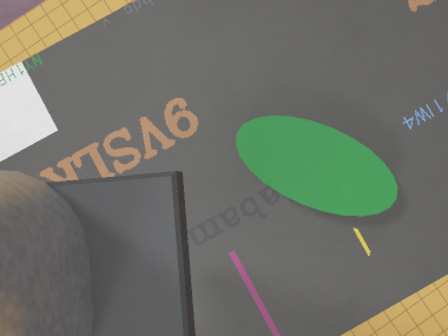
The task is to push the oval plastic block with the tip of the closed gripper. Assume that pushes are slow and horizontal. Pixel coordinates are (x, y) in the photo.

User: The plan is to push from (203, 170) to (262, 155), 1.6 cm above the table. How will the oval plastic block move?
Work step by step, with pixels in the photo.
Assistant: In the photo, it goes mostly right.
The center of mass is at (313, 166).
The push's line passes above the center of mass.
Pushing right, above the center of mass, turns it clockwise.
Answer: It slides, and turns clockwise by about 10° (seen from above).
